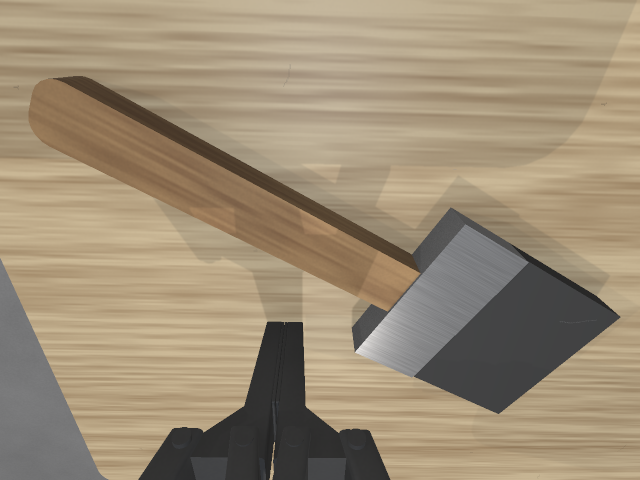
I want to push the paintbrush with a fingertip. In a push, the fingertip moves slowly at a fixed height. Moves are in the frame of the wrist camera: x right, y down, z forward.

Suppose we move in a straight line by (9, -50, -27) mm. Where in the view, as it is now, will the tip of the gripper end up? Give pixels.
(306, 195)

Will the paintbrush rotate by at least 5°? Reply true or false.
true

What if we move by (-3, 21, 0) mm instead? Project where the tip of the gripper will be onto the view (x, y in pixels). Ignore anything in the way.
(276, 398)

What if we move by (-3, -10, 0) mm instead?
(276, 314)

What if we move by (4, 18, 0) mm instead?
(297, 388)

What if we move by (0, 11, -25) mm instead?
(277, 402)

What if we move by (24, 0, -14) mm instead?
(355, 352)
